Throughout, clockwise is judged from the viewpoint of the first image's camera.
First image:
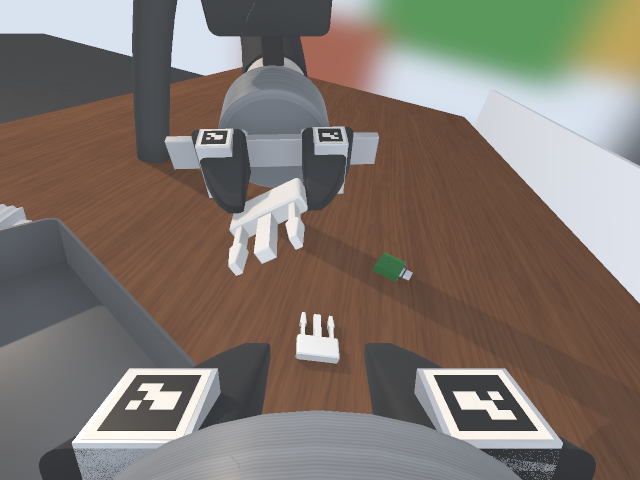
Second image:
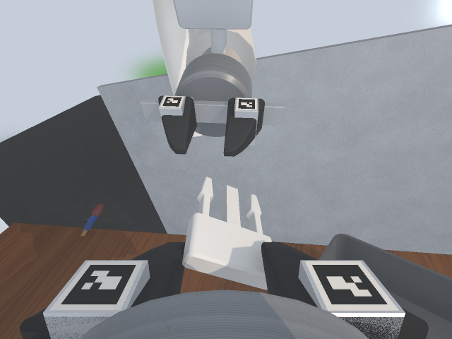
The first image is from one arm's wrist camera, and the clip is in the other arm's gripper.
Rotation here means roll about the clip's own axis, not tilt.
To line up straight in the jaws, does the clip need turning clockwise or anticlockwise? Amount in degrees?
26° clockwise
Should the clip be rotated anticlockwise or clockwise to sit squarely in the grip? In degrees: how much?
26° clockwise
